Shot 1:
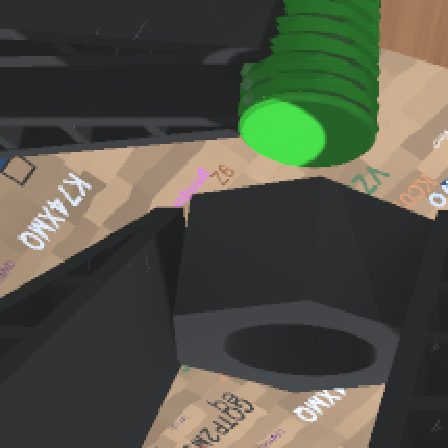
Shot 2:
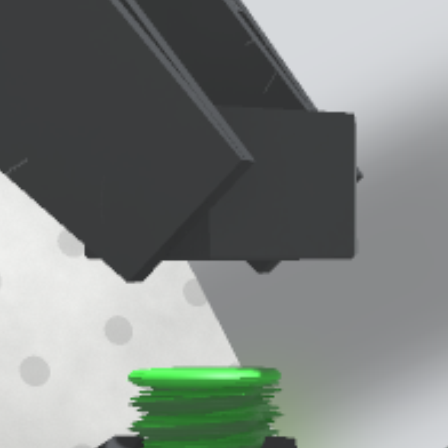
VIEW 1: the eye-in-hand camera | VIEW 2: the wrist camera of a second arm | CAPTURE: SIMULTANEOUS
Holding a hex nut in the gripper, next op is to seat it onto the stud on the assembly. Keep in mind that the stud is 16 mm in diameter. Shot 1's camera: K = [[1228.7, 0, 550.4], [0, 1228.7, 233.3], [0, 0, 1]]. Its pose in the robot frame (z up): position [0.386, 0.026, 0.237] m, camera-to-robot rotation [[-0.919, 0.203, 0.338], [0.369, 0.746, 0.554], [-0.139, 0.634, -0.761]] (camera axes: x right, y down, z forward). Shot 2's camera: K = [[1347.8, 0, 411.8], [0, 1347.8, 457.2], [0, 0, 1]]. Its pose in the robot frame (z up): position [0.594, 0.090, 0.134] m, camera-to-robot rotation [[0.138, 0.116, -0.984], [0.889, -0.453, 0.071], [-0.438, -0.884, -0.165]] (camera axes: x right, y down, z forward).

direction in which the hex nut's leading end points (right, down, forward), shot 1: [0.01, -0.91, 0.42]
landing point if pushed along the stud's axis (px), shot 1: (317, 147)
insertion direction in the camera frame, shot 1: [-0.04, -0.90, 0.44]
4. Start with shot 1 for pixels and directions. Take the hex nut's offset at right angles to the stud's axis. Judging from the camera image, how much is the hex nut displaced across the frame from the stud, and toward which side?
1.1 mm toward the right
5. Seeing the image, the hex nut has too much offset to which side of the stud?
The right
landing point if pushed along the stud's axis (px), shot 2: (230, 369)
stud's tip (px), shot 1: (307, 135)
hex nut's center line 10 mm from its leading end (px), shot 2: (226, 156)
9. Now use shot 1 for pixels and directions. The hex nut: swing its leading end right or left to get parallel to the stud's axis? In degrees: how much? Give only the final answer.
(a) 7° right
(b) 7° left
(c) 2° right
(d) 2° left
d
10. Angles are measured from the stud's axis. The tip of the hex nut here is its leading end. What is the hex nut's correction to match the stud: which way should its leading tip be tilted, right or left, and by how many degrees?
Left, 2 degrees
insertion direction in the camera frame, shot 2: [0.01, 0.99, 0.12]
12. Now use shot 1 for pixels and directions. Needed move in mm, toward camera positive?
2.4 mm
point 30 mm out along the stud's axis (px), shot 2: (198, 66)
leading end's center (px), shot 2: (228, 257)
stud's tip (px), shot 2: (205, 370)
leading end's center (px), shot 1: (312, 235)
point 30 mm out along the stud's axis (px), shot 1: (292, 388)
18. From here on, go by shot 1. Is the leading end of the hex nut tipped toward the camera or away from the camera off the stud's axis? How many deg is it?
toward, 2°
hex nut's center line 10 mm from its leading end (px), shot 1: (304, 319)
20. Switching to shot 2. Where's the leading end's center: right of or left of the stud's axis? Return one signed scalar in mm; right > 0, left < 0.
2.6
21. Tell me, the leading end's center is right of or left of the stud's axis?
right
